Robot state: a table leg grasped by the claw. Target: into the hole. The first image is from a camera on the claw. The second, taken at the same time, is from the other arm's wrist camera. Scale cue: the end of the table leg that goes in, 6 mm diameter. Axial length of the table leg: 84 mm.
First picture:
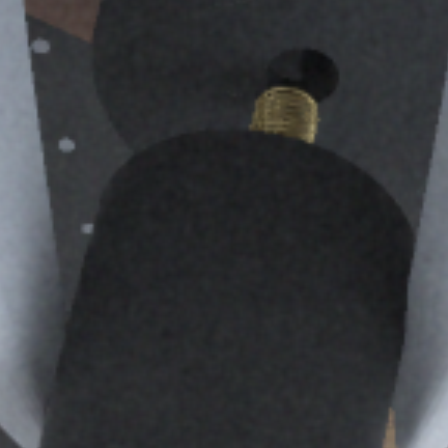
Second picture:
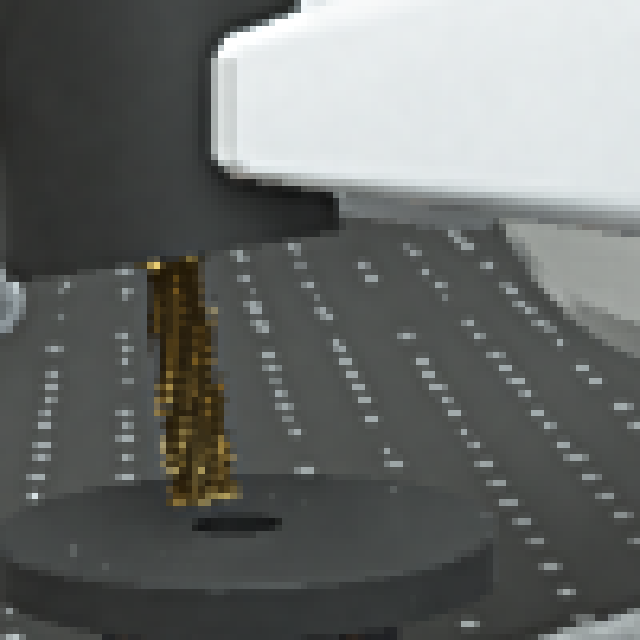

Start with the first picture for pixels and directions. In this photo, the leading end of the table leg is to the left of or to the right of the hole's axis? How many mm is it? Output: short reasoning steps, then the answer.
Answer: Tip at (287, 109), hole at (301, 77)
Gap along the axis ≈ 2.1 mm
Pushed straight in, it lands at (287, 95)
Its miss has a component of 15.3 px to the left
Scale that way ≈ 10.58 px/mm
Offset = 15.3 / 10.58 = 1.4 mm
=> left, 1.4 mm
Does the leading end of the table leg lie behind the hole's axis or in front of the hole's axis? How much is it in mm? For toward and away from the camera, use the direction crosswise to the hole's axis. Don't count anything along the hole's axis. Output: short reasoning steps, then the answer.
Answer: The first picture: tip at (287, 109), hole at (301, 77)
The second picture: tip at (203, 500), hole at (236, 524)
Let g be the gap along the axis, d the offset away from the first picture's camera, and s the offset to the right in the first picture
s ≈ -1.4 mm
In the first picture it looks 3.0 mm out along the axis: 0.6 g + 0.8 d + 0.01 s = 3.0
In the second picture it looks 2.0 mm out along the axis: 0.98 g - 0.16 d - 0.15 s = 2.0
Solving: g = 2.2 mm, d = 2.1 mm
=> behind, 2.1 mm
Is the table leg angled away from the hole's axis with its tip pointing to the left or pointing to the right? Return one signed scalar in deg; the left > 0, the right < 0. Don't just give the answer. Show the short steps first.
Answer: Tip at (287, 109)
30 mm back along its center line: (230, 361)
If it were straight, that would be at (295, 364)
The difference has a component of 65.3 px to the left
At about 13.4 px/mm, that's 65.3 / 13.4 = 4.9 mm
Its tail end leans asin(4.9 / 30) = 9° that way, so its tip points to the right
=> -9
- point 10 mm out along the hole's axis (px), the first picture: (305, 145)
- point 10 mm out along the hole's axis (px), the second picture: (234, 398)
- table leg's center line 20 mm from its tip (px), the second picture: (170, 242)
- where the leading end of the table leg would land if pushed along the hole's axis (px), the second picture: (204, 527)
